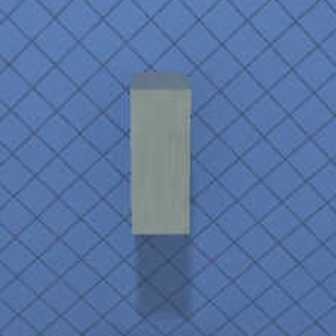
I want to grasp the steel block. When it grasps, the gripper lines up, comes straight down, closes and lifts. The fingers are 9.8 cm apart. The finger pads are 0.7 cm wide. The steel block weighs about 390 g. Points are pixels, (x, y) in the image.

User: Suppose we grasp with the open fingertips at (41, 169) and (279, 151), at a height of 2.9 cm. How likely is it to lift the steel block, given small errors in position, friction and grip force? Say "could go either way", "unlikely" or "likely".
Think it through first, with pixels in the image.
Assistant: Way in: clear.
The fingers overlap it by 0.6 cm from their tips.
Width at the pads: 2.3 cm
Once gripped, the pads press on it about 5° from head-on.
Weight: about 390 g
Center of mass: (159, 151), 0.0 cm horizontally from the middle of where it's gripped
The pads can hold that.
Answer: likely
